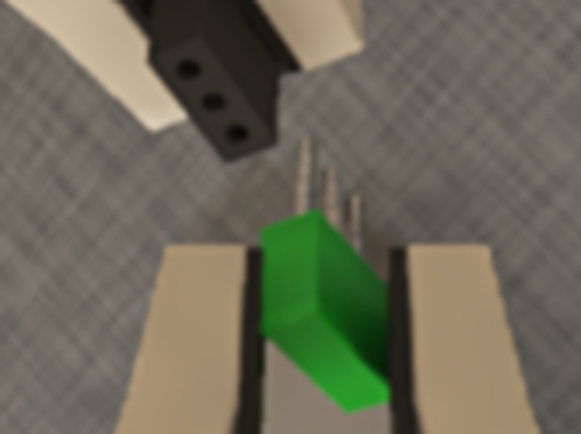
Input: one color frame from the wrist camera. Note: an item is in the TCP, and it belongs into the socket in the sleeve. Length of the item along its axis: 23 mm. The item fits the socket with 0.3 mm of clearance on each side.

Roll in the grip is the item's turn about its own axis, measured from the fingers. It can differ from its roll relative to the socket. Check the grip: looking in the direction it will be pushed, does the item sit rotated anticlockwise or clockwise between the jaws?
It sits rotated anticlockwise between the jaws.
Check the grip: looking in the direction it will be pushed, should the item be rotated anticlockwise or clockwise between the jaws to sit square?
It should be rotated clockwise between the jaws.
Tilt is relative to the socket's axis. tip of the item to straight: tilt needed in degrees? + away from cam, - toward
+4.4°
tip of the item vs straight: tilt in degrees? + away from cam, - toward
-4.4°
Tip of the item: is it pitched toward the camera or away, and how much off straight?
Toward, 4.4°
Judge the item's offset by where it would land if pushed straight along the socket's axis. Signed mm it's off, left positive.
-13 mm
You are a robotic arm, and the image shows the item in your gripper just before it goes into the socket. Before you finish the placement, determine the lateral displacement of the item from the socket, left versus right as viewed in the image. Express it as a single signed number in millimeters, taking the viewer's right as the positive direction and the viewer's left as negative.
+13 mm
